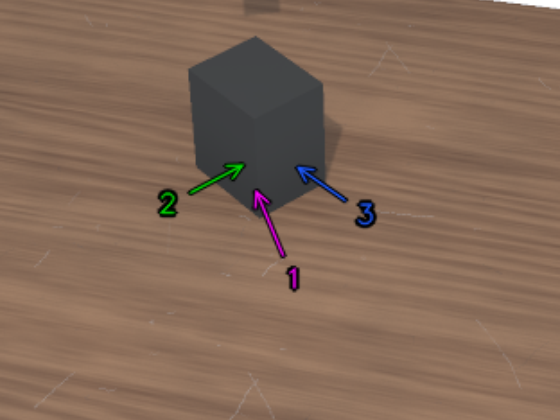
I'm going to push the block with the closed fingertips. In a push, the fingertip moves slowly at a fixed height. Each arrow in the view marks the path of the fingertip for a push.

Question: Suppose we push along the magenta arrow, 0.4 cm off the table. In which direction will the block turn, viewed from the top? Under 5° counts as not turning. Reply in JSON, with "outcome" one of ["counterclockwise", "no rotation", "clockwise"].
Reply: {"outcome": "clockwise"}
